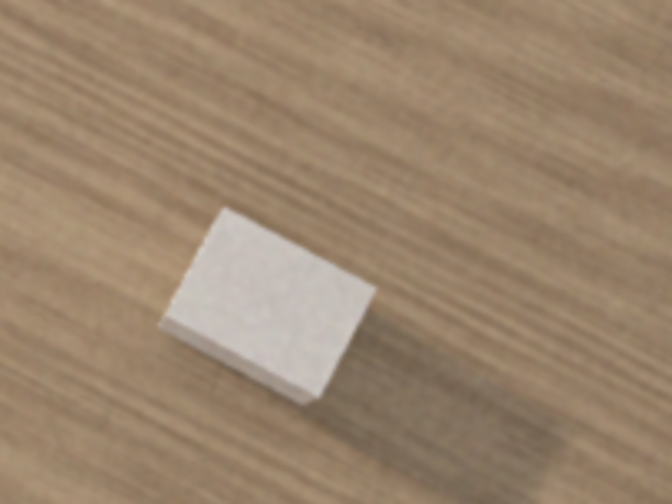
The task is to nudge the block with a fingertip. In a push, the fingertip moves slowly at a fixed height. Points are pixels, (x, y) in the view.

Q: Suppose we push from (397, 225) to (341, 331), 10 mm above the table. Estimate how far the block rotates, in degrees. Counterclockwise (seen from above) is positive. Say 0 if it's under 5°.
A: -50
